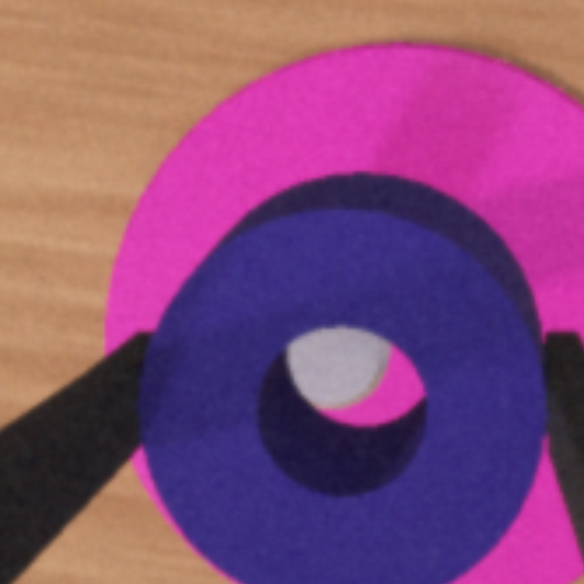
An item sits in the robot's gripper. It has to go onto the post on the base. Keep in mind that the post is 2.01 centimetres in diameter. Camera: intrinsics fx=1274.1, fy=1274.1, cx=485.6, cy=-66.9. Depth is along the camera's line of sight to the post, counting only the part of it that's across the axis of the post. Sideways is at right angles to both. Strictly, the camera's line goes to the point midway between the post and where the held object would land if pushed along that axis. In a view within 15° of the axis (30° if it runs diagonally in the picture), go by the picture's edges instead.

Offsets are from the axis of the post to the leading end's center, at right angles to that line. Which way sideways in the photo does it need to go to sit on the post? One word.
left
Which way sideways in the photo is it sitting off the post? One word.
right
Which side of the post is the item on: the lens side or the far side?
the lens side
